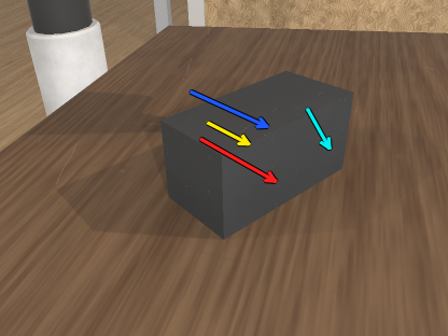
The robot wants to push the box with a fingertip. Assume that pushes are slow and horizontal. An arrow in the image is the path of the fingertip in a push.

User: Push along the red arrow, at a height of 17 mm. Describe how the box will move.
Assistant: It slides, and turns counterclockwise by about 45° (seen from above).
